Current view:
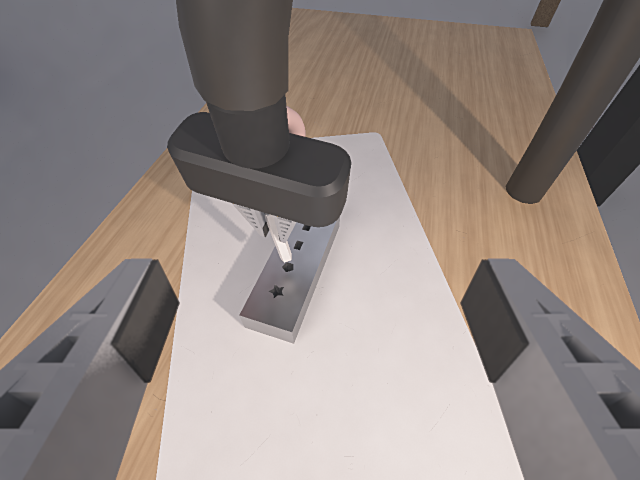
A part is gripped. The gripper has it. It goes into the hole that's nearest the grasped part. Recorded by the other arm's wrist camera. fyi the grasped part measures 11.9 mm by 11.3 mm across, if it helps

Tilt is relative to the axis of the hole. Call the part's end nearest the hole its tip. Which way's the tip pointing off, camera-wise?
Toward the camera.
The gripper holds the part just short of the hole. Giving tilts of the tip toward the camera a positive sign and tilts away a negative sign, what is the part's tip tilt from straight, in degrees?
+5°
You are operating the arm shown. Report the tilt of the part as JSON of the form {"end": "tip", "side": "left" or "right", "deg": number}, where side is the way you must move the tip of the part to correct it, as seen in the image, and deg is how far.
{"end": "tip", "side": "left", "deg": 8}
